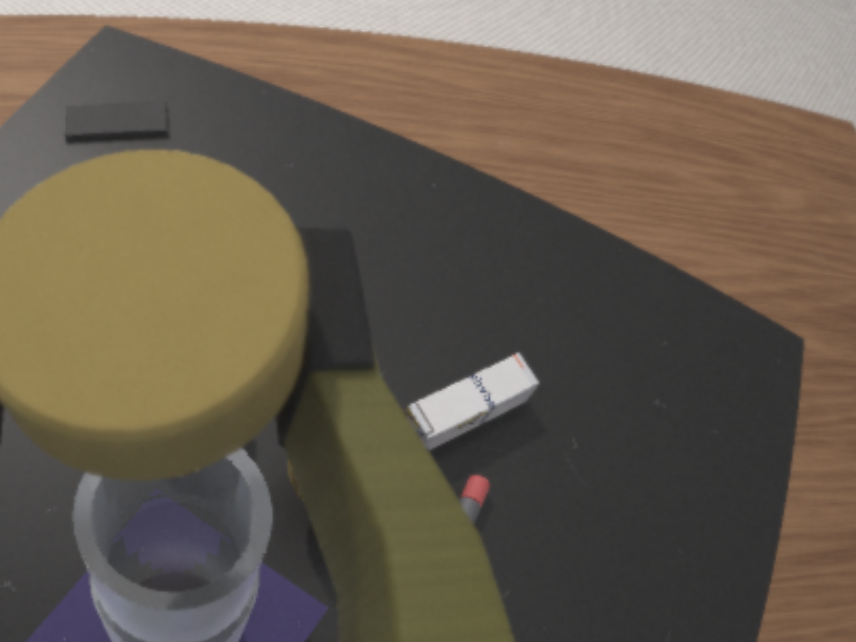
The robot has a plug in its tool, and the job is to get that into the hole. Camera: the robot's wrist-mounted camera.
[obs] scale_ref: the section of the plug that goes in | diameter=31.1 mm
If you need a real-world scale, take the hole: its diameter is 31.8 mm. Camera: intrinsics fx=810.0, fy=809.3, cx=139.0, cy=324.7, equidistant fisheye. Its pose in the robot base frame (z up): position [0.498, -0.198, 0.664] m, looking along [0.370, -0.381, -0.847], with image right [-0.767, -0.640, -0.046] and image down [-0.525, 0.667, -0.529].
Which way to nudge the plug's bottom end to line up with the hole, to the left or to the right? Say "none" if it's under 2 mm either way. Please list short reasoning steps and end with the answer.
Lower end at [168, 410], hole at [172, 512]
Gap along the axis ≈ 28.6 mm
Pushed straight in, it lands at [170, 473]
Its miss has a component of 1.0 px to the left
Scale that way ≈ 5.12 px/mm
Offset = 1.0 / 5.12 = 0.2 mm
So: none
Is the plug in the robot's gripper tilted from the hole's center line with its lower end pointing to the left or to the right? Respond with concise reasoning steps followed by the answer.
Lower end at [168, 410]
30 mm back along its center line: [142, 317]
If it were straight, that would be at [165, 312]
The difference has a component of 23.1 px to the left
At about 7.47 px/mm, that's 23.1 / 7.47 = 3.1 mm
Its tail end leans asin(3.1 / 30) = 6° that way, so its lower end points to the right
So: right
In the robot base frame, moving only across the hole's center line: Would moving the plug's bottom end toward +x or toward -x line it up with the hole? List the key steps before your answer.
Move to the right ≈ 0.2 mm, along [-0.76, -0.65, 0.00]
Move away from the viewer ≈ -8.2 mm, along [0.65, -0.76, 0.00]
x: 0.2 × -0.76 + -8.2 × 0.65 = -5.5 mm
So: -x
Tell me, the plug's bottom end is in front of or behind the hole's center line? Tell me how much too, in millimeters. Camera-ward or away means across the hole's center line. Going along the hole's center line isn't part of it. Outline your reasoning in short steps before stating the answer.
Lower end at [168, 410], hole at [172, 512]
Gap along the axis ≈ 28.6 mm
Pushed straight in, it lands at [170, 473]
Its miss has a component of 39.2 px away from the viewer
Scale that way ≈ 4.77 px/mm
Offset = 39.2 / 4.77 = 8.2 mm
So: 8.2 mm behind
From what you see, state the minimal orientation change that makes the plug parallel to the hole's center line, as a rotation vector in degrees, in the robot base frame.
[5, -4, 0]
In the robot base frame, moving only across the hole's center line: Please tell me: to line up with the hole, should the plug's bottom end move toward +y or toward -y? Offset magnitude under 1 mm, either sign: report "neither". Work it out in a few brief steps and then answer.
Move to the right ≈ 0.2 mm, along [-0.76, -0.65, 0.00]
Move away from the viewer ≈ -8.2 mm, along [0.65, -0.76, 0.00]
y: 0.2 × -0.65 + -8.2 × -0.76 = 6.1 mm
So: +y
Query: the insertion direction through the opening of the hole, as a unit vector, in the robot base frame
[0.00, 0.00, -1.00]
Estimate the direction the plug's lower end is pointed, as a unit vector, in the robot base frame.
[-0.07, -0.08, -0.99]
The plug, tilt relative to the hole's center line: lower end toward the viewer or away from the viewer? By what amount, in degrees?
1 degree away
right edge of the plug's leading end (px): [239, 405]
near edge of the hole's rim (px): [174, 592]
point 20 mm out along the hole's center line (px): [171, 475]
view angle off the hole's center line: 19 degrees
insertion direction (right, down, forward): [0.05, 0.53, 0.85]
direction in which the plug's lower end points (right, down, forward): [0.15, 0.51, 0.85]
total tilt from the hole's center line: 6 degrees
